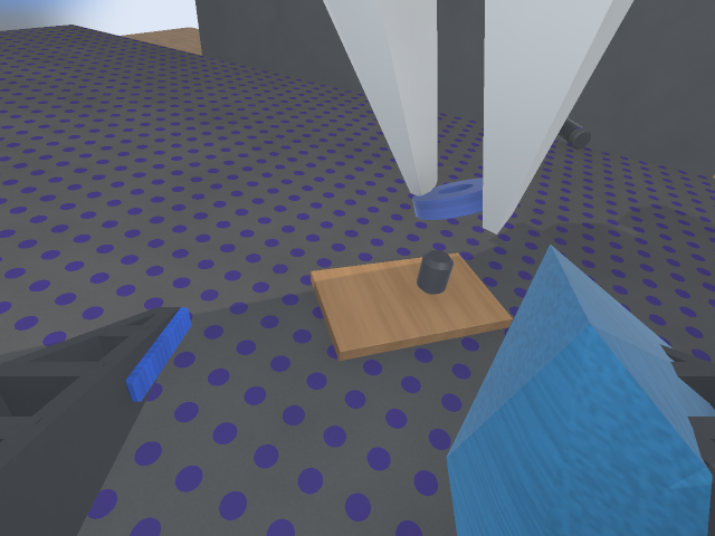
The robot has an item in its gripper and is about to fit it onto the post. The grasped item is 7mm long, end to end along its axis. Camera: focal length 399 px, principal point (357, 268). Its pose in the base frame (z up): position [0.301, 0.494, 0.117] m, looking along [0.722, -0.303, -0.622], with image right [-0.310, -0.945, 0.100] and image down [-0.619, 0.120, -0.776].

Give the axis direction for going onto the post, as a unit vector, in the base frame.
[0.00, 0.00, -1.00]
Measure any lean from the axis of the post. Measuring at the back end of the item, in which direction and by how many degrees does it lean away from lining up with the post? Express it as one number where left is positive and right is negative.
+24.9°
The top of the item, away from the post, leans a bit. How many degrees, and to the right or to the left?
24.9° to the left
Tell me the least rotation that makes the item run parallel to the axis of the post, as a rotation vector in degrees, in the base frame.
[12, -25, 0]
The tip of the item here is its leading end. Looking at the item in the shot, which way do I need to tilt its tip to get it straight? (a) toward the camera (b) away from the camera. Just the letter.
b
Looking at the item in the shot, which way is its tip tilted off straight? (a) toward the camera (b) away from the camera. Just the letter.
a
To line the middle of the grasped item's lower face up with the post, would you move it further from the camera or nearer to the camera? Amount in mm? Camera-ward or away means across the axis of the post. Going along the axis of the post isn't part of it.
nearer, 0.7 mm
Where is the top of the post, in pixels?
(439, 256)
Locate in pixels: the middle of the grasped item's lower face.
(458, 207)
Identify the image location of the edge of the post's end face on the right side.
(449, 259)
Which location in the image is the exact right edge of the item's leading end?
(502, 199)
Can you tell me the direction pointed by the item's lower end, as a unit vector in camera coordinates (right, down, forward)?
[0.24, 0.92, 0.30]
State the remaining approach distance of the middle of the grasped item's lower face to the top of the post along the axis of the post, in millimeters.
23.2 mm
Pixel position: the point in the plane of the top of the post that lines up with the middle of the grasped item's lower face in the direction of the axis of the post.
(443, 256)
